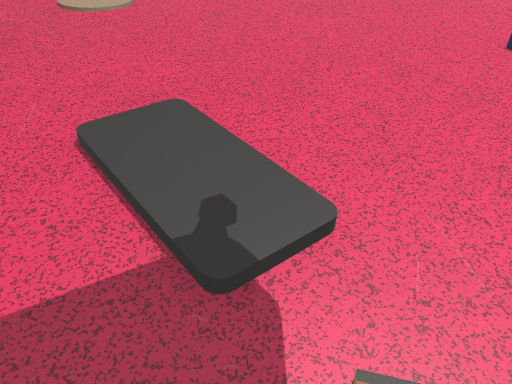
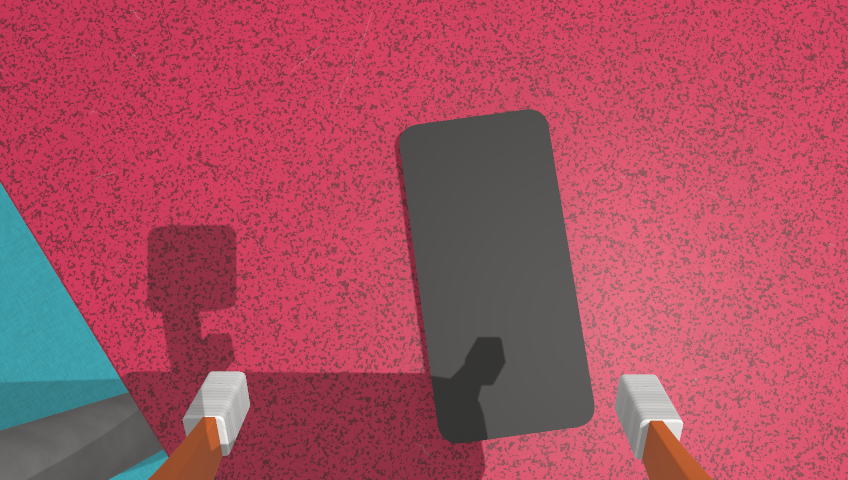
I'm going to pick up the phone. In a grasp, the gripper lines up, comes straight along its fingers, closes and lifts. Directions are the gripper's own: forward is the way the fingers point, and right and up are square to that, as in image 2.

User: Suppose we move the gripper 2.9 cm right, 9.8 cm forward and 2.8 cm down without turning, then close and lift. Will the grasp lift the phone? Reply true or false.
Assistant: true

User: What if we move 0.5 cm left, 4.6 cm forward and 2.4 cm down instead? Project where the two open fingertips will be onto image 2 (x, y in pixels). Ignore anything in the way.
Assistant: (278, 363) and (559, 365)

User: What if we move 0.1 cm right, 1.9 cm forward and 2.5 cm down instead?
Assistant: (277, 413) and (594, 416)
